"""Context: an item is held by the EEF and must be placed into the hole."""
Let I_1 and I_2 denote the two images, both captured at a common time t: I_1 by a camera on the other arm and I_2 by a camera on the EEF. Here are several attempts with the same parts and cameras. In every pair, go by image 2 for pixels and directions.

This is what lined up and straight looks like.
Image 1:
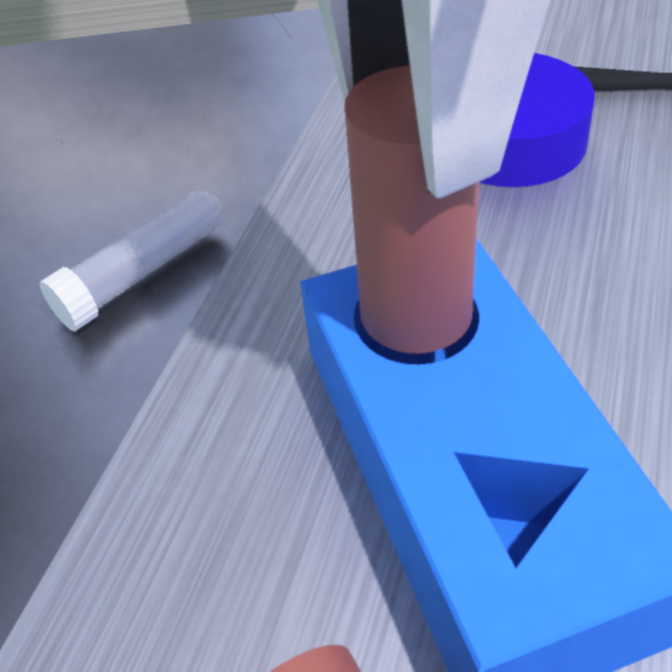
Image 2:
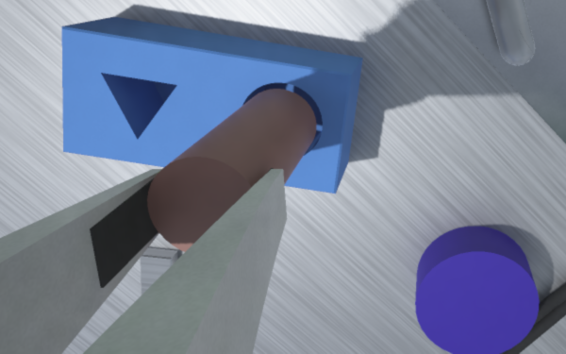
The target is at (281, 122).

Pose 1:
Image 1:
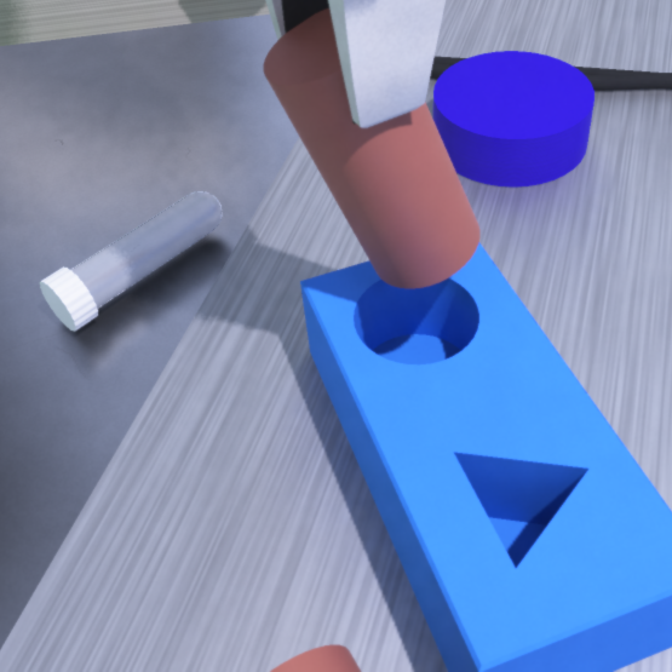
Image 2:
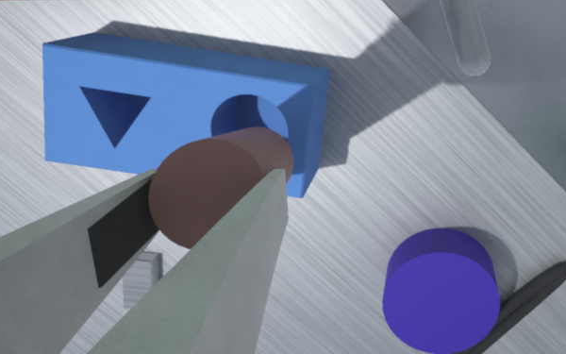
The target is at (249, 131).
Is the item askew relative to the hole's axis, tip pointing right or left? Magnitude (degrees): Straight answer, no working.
10° left
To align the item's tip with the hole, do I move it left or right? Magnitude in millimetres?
8 mm left

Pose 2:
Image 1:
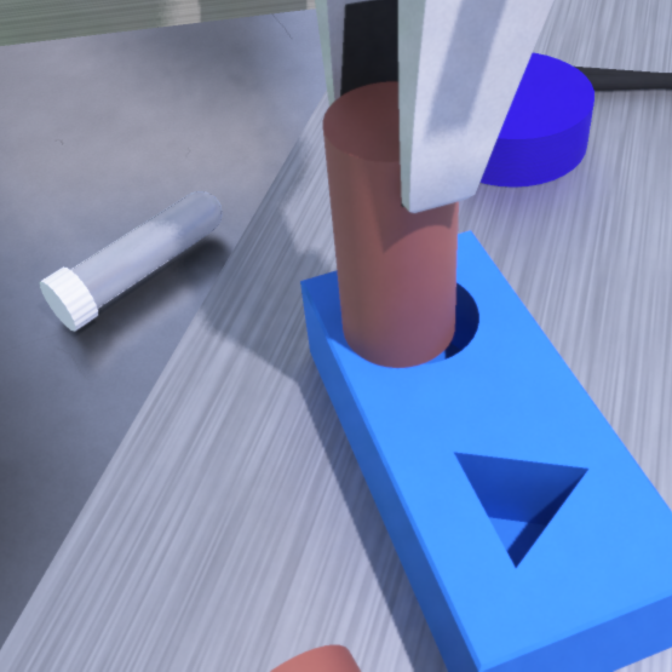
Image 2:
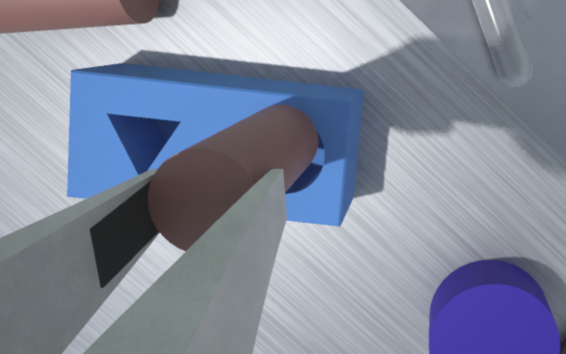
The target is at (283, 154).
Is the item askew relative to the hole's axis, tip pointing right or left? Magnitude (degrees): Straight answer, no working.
0°
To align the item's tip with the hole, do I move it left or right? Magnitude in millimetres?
0 mm

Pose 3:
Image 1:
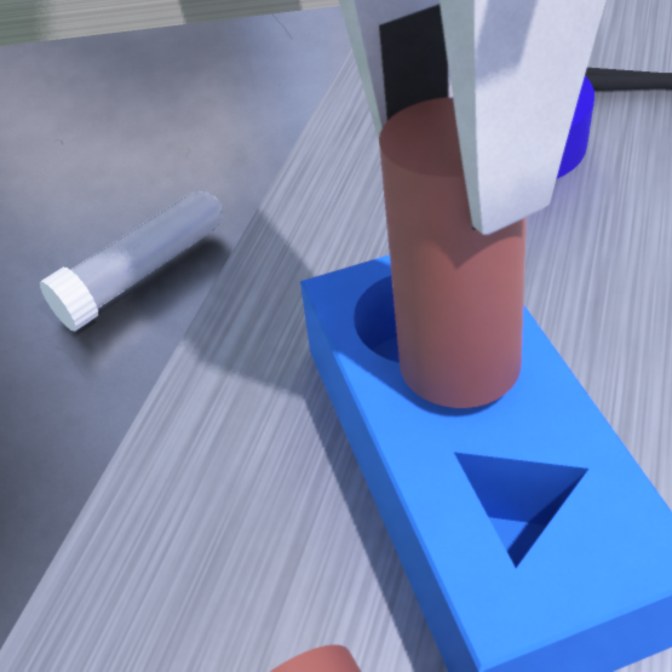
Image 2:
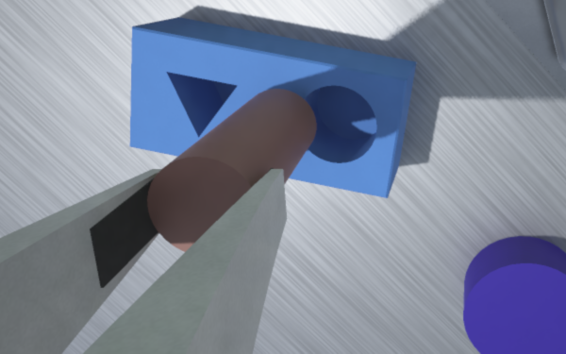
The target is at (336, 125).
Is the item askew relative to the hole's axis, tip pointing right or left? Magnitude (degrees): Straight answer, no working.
5° left
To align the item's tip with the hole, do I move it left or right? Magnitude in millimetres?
22 mm right
